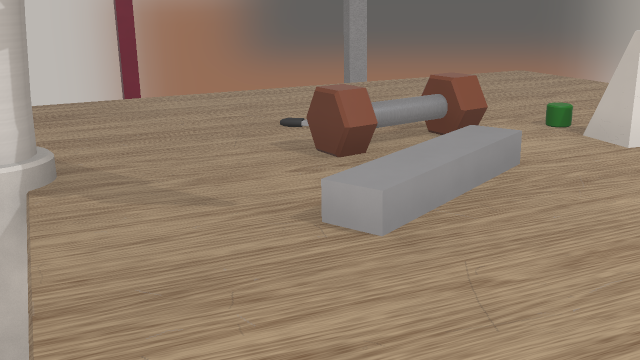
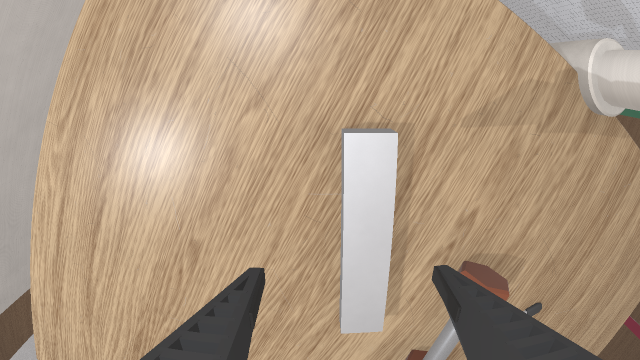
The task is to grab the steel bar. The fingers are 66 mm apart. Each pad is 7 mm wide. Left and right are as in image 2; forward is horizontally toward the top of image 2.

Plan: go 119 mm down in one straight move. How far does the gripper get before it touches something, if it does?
All the way
